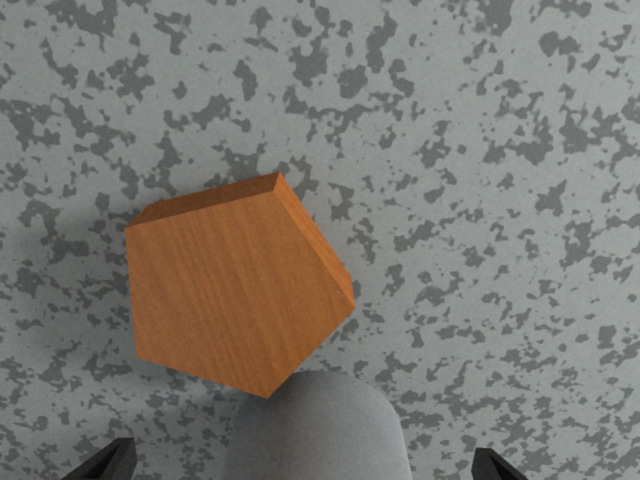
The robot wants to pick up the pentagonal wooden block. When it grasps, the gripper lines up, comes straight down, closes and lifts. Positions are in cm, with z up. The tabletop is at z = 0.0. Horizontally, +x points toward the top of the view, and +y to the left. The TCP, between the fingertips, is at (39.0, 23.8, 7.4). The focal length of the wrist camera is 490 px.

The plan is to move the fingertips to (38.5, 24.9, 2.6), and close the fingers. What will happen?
The fingers miss it, and close on air.

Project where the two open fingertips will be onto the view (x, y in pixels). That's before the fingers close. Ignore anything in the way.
(157, 337) and (386, 345)
